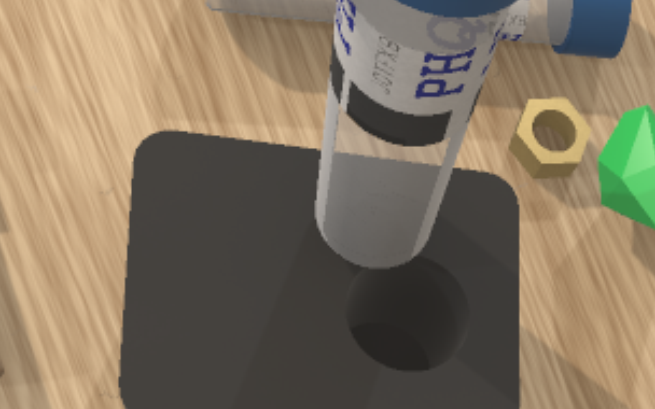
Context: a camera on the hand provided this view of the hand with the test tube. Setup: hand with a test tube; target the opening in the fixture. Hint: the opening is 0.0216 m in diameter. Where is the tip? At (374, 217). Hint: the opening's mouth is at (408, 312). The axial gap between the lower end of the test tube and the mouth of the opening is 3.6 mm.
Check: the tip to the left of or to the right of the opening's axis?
left
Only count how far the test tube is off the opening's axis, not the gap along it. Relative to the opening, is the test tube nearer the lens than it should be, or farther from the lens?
Farther
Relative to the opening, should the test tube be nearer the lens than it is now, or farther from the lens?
Nearer
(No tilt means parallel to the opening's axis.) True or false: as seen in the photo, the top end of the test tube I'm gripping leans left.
True
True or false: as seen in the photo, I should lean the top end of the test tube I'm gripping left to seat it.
False
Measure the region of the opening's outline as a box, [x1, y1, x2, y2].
[345, 253, 469, 371]
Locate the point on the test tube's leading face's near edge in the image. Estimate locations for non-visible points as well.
(356, 260)
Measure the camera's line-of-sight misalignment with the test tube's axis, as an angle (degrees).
25
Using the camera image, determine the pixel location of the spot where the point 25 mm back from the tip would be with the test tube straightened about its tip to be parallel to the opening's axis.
(394, 153)
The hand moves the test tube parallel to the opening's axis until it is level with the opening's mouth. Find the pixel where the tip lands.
(371, 224)
